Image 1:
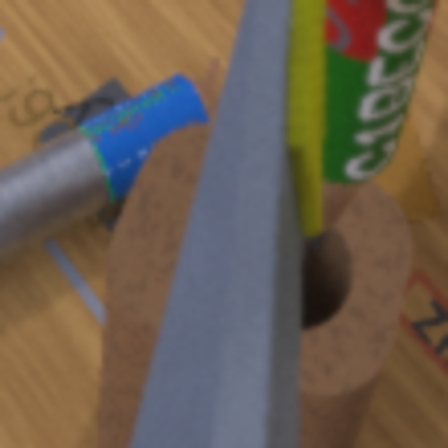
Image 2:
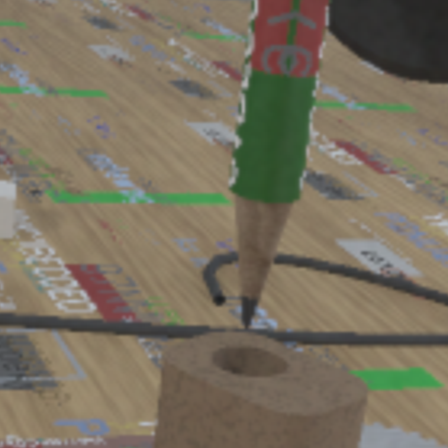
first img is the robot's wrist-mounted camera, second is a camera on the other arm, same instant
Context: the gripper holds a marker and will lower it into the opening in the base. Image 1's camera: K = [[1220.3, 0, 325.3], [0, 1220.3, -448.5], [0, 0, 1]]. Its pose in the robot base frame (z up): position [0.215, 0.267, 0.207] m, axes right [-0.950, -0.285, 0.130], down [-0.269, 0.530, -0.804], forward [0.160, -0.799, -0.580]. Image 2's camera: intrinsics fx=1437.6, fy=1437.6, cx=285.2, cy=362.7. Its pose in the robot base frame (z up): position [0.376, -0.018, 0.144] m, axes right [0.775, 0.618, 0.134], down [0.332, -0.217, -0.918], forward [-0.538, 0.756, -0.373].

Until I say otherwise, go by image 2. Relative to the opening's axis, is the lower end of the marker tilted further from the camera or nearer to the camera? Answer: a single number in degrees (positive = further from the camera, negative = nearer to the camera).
+1

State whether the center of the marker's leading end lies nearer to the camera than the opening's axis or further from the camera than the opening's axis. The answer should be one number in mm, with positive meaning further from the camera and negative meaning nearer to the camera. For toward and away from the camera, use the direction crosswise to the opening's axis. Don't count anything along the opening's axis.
+0.6
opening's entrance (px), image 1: [295, 266]
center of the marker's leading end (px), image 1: [313, 243]
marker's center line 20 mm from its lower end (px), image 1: [333, 159]
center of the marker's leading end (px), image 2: [246, 326]
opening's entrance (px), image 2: [249, 361]
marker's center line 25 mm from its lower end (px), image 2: [263, 203]
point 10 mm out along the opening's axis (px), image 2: [255, 313]
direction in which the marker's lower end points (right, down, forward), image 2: [-0.14, 0.91, 0.39]
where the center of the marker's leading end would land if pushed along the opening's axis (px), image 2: [242, 359]
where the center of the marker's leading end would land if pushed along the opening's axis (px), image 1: [307, 268]

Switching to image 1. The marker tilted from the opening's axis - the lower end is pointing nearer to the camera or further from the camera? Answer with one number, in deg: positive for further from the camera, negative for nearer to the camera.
-1

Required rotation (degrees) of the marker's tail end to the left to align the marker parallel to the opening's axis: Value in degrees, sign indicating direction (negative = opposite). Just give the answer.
-1

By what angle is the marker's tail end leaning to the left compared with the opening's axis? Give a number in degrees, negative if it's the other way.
+1

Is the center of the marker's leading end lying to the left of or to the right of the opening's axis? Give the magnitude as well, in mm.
right, 1.5 mm

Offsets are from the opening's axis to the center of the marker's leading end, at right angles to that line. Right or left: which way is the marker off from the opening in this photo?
It's off to the right.
